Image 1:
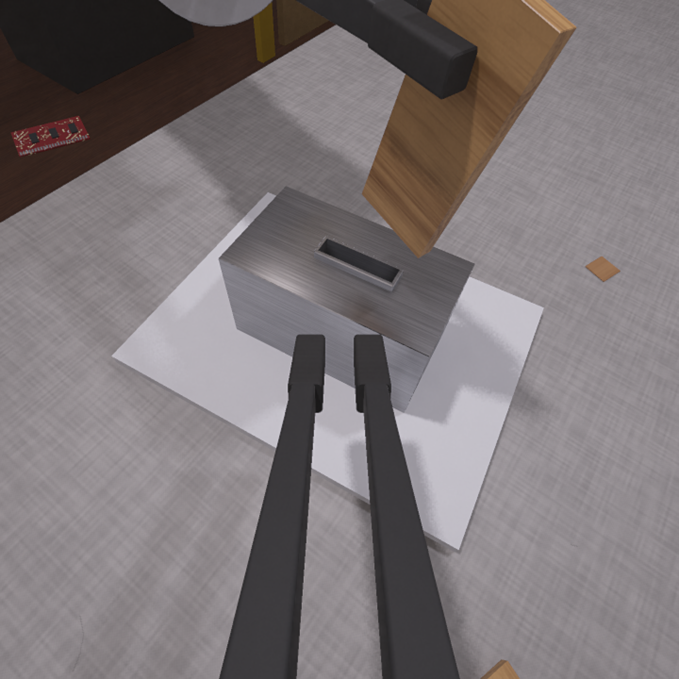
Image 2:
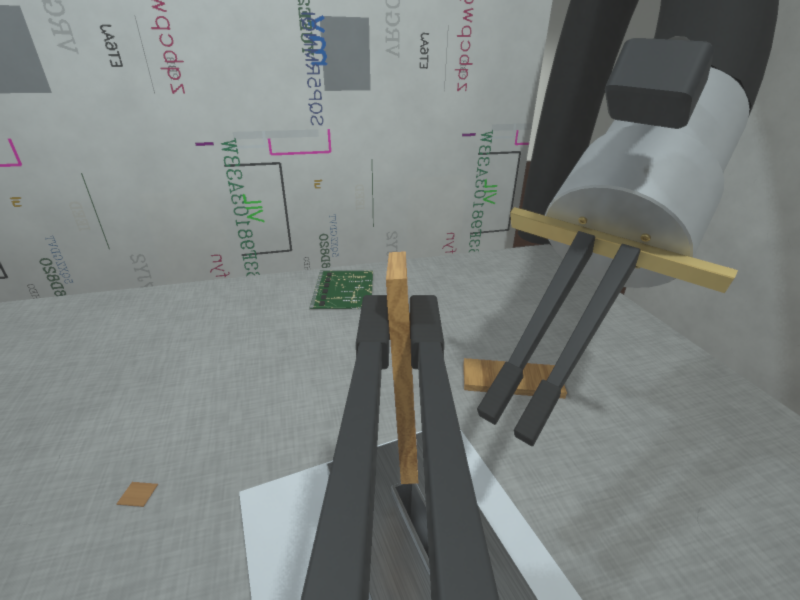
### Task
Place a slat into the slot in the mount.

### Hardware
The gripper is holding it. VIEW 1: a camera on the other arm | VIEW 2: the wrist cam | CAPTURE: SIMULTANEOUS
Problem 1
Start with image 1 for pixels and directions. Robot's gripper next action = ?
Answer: Swing the slat's upper end 10.4° left and 3.8° away from the camera, pivoting on its tip. Twist it 23.4° counterclockwise, as seen from its upper end. Shift the slat 12.3 mm left and 3.6 mm away from the camera. Then guide it straight in.
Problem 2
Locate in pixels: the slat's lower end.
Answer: [395, 222]
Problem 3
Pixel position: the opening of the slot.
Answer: [358, 259]
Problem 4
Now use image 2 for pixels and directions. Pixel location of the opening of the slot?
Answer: [421, 519]
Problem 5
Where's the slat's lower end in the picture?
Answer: [409, 452]
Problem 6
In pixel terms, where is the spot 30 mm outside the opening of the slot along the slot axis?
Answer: [424, 473]
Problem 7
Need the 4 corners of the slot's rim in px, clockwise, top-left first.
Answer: [395, 487], [412, 480], [451, 555], [431, 564]
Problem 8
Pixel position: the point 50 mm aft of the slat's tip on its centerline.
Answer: [402, 344]
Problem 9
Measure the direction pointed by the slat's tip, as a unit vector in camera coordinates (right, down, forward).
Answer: [0.06, 0.94, 0.35]
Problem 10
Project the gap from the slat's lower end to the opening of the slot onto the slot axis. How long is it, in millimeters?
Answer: 27.9 mm
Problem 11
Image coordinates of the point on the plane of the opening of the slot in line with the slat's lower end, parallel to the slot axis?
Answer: [407, 494]
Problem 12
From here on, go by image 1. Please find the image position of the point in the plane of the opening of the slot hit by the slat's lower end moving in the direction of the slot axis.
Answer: [385, 270]
